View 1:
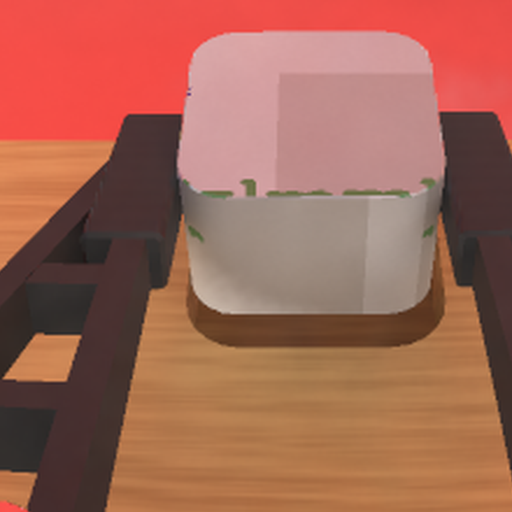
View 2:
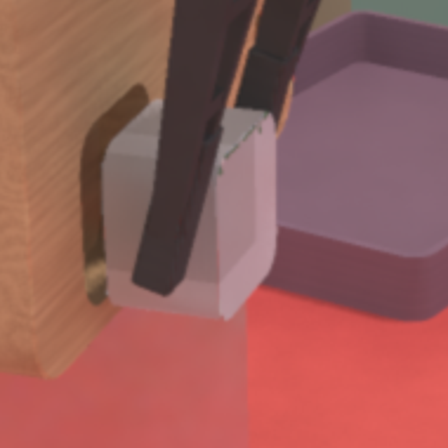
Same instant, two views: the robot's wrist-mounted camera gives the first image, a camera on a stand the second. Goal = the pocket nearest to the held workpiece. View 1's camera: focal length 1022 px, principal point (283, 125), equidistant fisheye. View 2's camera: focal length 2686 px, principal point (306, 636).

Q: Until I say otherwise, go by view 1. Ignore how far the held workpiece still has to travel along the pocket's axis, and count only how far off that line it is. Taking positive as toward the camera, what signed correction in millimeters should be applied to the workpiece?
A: +1 mm

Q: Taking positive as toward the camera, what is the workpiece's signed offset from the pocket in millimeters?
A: -1 mm

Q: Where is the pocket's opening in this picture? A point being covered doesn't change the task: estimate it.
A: (315, 247)

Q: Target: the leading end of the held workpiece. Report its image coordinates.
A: (311, 225)

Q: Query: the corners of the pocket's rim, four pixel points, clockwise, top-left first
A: (200, 162), (428, 161), (450, 346), (181, 347)

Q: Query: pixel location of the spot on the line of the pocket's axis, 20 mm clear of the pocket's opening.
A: (315, 135)

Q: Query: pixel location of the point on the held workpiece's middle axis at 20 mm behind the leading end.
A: (311, 109)

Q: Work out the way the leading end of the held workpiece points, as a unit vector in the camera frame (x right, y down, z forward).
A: [0.02, 0.75, 0.66]

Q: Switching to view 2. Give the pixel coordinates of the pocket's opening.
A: (118, 194)

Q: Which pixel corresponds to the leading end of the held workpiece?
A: (136, 201)

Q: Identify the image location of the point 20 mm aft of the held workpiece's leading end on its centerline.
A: (244, 215)

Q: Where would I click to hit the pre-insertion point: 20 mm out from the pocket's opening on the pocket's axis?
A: (226, 208)

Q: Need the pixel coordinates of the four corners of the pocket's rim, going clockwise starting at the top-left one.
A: (77, 137), (149, 71), (155, 246), (86, 320)

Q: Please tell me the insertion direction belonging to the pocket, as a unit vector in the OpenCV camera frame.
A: [-0.95, -0.16, 0.27]

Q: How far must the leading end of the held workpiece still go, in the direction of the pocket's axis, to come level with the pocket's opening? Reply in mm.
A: 3 mm

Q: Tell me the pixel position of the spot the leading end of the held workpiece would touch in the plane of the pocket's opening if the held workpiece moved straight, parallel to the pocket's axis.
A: (119, 199)

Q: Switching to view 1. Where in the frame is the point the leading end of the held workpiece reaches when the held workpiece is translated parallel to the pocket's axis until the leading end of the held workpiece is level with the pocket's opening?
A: (311, 240)
